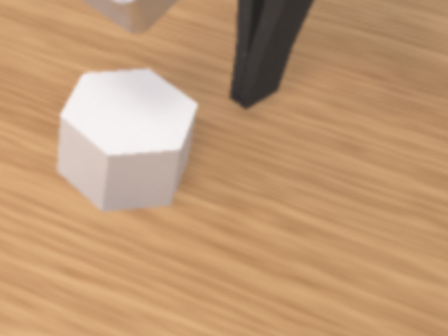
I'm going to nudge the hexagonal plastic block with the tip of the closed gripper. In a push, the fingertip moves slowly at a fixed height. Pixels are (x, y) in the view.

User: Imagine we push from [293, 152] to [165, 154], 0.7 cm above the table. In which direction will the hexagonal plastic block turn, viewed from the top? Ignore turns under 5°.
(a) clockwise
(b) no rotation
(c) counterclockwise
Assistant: b

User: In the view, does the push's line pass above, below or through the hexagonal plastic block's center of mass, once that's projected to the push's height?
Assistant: Through it

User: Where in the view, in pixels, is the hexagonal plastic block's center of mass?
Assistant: [126, 138]
